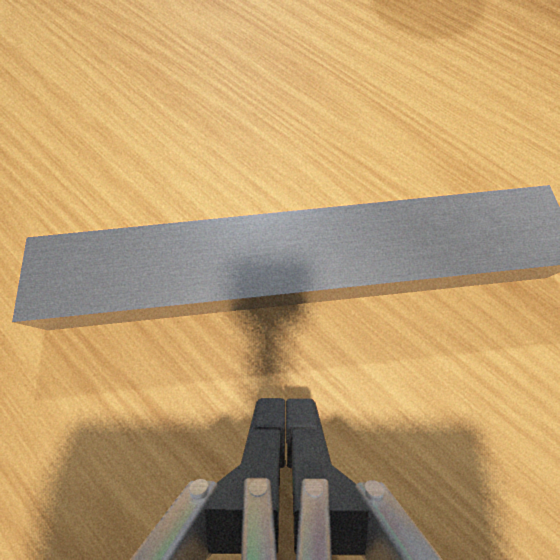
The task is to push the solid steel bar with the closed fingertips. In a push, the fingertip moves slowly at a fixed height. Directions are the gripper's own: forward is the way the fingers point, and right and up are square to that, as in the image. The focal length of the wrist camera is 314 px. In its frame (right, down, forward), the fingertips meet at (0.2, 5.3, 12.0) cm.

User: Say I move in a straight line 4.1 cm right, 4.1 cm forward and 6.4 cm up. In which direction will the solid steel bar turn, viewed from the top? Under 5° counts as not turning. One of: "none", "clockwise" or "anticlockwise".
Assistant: anticlockwise

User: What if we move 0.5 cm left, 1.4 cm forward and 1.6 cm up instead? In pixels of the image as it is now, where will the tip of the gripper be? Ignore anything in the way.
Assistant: (273, 361)

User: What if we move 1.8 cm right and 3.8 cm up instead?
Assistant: (338, 325)

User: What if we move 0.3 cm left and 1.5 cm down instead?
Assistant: (277, 450)

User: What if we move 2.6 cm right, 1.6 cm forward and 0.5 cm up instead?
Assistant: (347, 382)
